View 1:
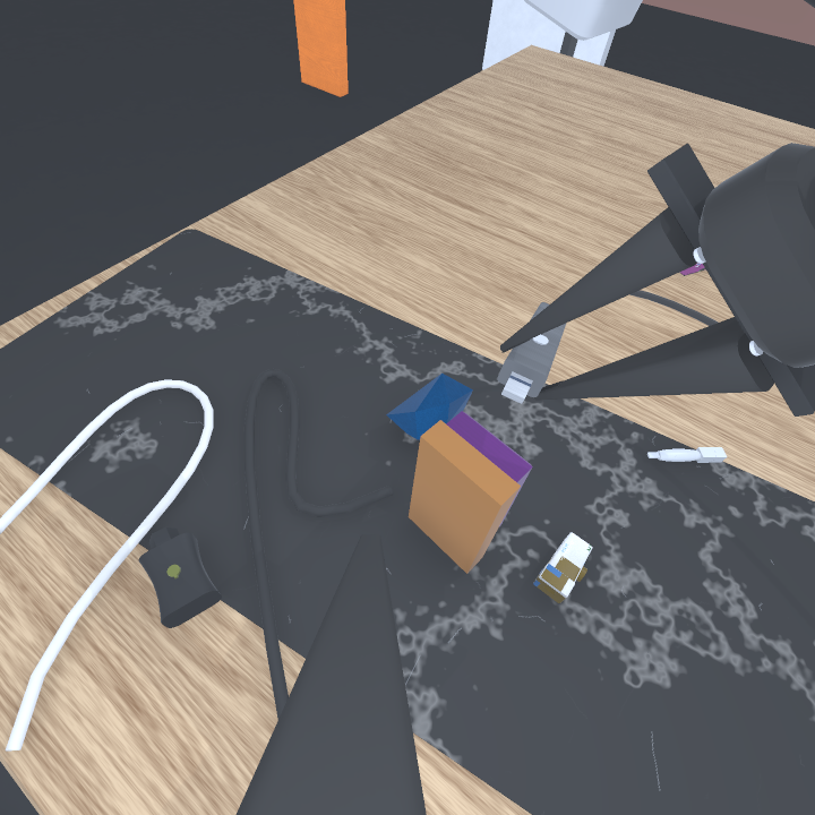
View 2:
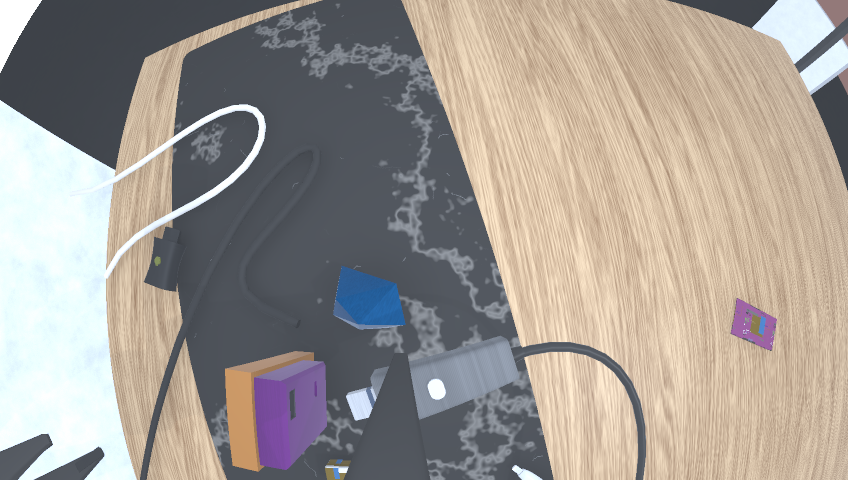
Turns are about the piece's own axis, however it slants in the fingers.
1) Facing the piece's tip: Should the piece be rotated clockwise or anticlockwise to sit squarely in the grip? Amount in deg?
clockwise, 30°
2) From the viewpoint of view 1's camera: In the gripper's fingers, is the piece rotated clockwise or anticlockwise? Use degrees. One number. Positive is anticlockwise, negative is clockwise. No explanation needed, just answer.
30
